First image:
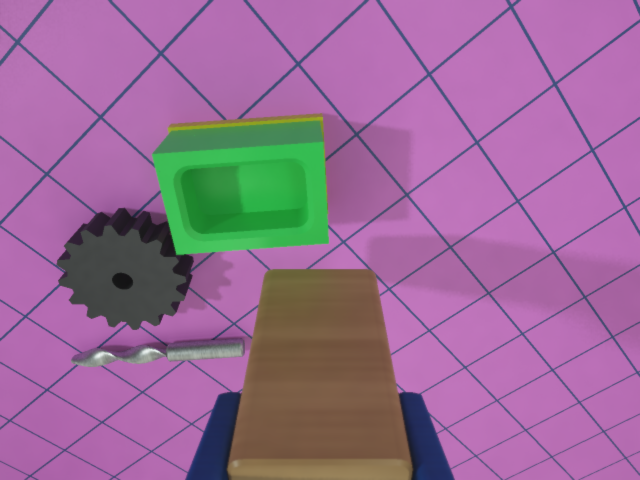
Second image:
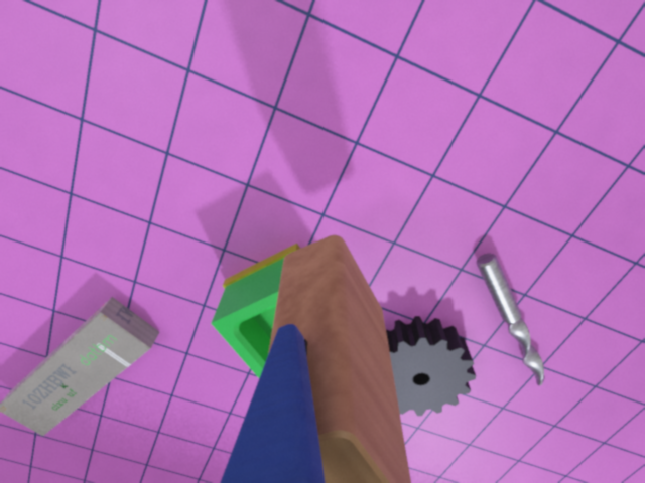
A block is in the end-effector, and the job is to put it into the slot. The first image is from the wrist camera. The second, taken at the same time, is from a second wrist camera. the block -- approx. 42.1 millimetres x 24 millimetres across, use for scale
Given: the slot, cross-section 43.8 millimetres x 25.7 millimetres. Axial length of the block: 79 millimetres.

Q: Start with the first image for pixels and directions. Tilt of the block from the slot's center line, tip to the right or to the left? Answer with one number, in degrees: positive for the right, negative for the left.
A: 2.4
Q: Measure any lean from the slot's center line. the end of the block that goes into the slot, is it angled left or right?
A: right
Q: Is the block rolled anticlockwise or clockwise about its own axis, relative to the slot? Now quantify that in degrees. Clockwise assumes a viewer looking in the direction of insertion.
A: Clockwise, 3.4 degrees
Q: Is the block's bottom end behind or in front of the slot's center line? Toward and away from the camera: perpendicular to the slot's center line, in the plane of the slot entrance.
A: Behind
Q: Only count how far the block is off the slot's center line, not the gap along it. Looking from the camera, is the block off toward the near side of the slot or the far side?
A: Far side
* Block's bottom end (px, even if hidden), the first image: (319,293)
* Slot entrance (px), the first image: (245,201)
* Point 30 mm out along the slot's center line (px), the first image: (235,243)
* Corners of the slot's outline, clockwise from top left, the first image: (176,172), (304,162), (309,229), (191,237)
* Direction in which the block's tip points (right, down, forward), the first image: [0.00, -0.49, 0.87]
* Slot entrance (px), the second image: (286,351)
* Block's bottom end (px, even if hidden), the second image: (334,285)
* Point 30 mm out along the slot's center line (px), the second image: (277,407)
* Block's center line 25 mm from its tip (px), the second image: (335,331)
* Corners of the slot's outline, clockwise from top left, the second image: (233,328), (283,305), (336,373), (288,392)
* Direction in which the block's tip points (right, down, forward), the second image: [0.01, -0.51, 0.86]
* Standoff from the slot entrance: 6.4 mm
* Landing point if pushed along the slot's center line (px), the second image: (334,276)
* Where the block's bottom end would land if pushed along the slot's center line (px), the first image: (319,284)
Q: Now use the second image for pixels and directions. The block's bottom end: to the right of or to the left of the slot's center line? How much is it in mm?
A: Right, 17.2 mm
